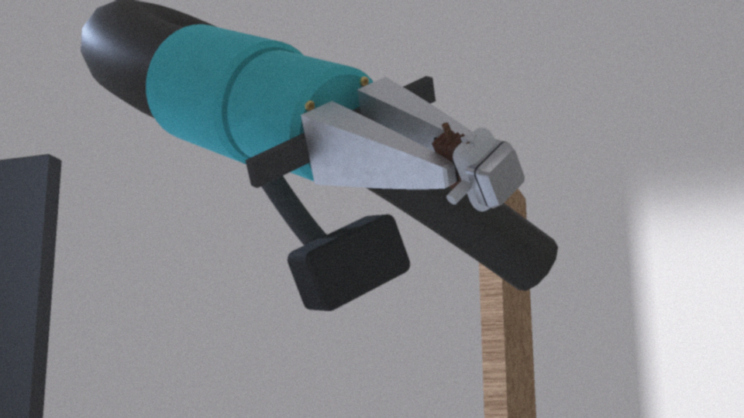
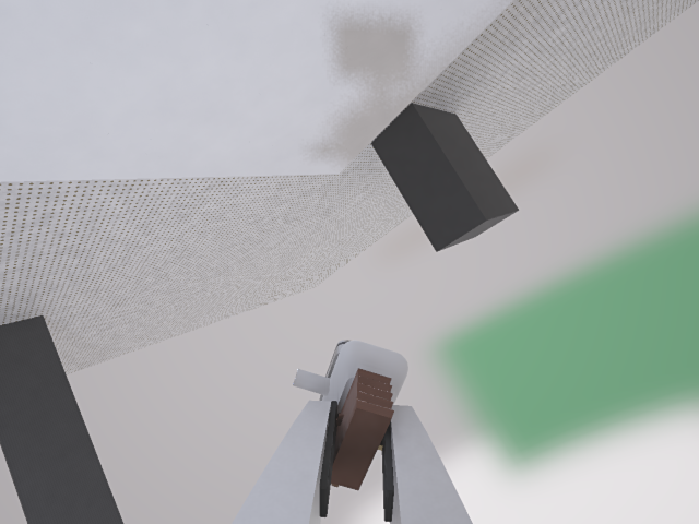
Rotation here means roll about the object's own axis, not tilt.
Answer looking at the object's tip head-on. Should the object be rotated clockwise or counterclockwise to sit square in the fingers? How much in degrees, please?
16.5° clockwise
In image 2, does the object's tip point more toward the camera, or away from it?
Away
